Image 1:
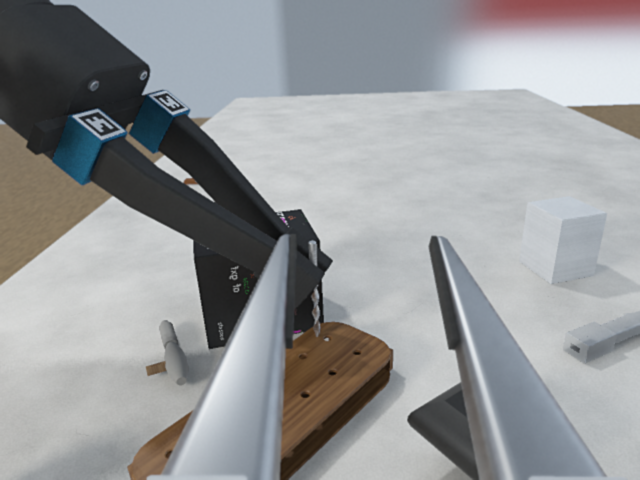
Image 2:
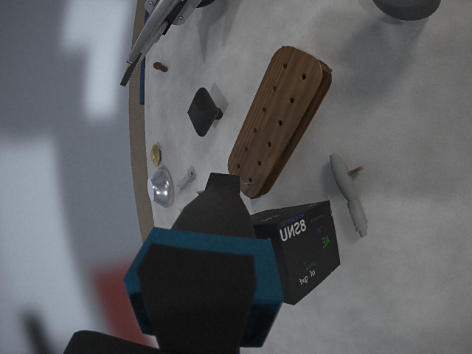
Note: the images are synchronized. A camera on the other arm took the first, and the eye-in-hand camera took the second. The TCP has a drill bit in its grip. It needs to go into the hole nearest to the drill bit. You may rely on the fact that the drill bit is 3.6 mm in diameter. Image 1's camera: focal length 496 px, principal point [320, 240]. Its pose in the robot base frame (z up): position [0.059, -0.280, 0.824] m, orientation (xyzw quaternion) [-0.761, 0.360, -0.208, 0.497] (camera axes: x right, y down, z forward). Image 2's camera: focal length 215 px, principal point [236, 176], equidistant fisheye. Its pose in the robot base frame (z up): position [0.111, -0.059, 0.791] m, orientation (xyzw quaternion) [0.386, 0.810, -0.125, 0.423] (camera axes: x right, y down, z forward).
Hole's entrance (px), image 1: [327, 337]
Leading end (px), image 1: [317, 334]
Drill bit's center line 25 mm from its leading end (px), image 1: [314, 292]
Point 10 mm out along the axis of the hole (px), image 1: [327, 321]
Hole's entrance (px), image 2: [249, 180]
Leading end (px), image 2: [253, 183]
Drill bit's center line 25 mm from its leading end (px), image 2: [228, 188]
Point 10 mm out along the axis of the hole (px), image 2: [240, 182]
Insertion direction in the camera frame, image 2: [0.78, -0.12, 0.61]
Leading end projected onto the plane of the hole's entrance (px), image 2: [254, 183]
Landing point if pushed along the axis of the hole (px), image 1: [317, 336]
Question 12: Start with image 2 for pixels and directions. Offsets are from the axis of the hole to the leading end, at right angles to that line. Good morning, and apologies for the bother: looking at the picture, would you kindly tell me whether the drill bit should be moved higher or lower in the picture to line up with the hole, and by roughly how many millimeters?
Higher, by 2.7 mm
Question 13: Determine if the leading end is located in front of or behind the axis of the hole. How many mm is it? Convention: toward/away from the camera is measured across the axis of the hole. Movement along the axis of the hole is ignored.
In front, 4.9 mm
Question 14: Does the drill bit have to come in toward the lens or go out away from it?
out
